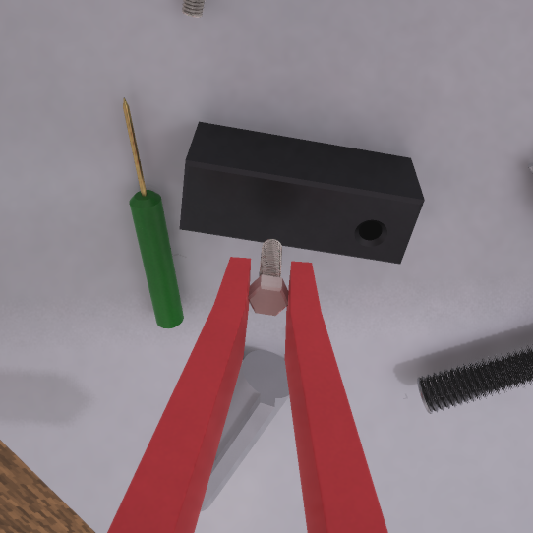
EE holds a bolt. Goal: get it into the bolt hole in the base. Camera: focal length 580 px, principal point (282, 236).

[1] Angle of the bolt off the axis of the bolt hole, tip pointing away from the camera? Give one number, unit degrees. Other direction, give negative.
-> 1

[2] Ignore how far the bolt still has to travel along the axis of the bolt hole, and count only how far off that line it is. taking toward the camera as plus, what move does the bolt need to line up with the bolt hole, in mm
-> -5.1 mm

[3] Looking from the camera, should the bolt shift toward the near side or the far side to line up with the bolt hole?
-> Far side

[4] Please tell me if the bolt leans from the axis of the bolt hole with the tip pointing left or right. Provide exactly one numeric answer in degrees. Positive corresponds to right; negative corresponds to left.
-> 0

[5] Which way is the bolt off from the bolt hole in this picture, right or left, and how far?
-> Left, 29.3 mm

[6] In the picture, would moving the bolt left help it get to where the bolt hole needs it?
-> No
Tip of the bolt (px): (272, 246)
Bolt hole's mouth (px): (370, 233)
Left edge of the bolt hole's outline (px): (359, 234)
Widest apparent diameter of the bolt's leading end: 20 px
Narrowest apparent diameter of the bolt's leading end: 16 px
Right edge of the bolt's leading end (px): (282, 246)
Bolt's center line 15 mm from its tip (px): (269, 279)
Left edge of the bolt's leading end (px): (262, 247)
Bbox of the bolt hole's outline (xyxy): [359, 223, 382, 243]
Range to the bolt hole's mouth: 17.9 cm
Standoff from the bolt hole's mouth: 11.4 mm
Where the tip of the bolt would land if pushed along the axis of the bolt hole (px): (273, 224)
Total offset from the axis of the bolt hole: 29.8 mm
